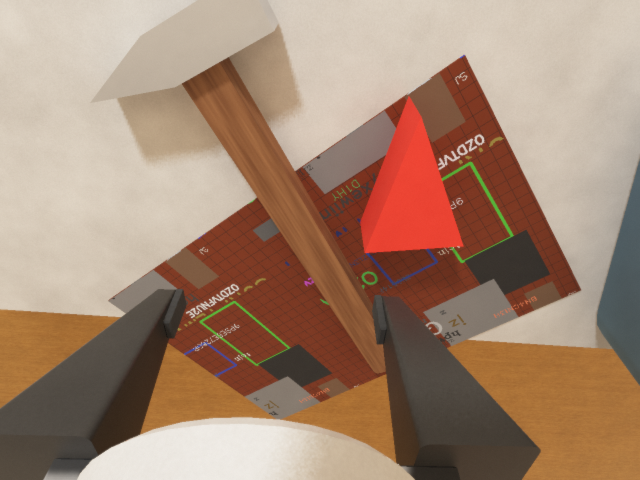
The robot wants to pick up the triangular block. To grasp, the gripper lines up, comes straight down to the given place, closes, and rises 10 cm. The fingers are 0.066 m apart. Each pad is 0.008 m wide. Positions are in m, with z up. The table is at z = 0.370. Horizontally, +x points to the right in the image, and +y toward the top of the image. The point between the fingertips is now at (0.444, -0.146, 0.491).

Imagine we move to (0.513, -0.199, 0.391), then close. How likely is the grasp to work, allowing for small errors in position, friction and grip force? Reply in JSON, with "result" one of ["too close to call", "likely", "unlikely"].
{"result": "unlikely"}
